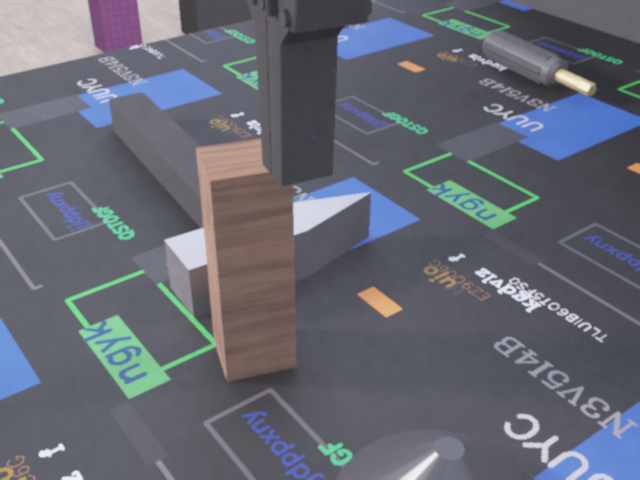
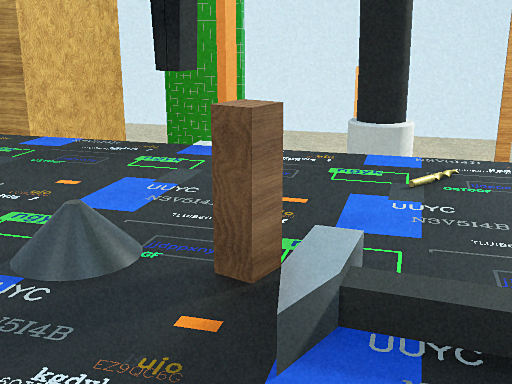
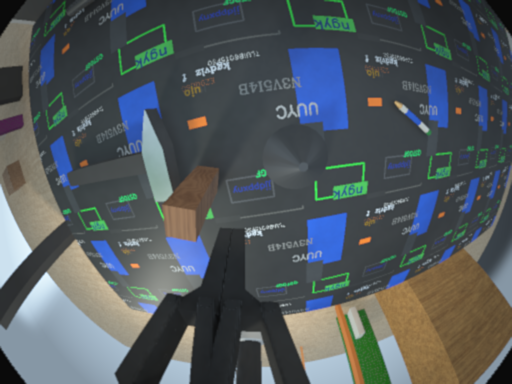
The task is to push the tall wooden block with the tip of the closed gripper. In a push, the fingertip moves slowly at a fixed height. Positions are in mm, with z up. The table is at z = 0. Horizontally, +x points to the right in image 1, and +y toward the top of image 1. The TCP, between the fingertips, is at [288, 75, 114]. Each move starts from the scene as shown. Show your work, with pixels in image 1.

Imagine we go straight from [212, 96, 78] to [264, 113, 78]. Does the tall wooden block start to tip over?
Center of mass: [249, 264]
Path: [93, 226] to [237, 203]
The push is 78 mm up, and the edge of the base is 15 mm past the center of mass.
Tipping takes table friction over about 0.2, and most tables have more.
Answer: Yes

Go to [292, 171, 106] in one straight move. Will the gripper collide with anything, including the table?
Path of the gripper's tip: [297, 169] to [313, 77]
Height above the table: 114 mm to 106 mm
Nothing is in the way.
Answer: No.
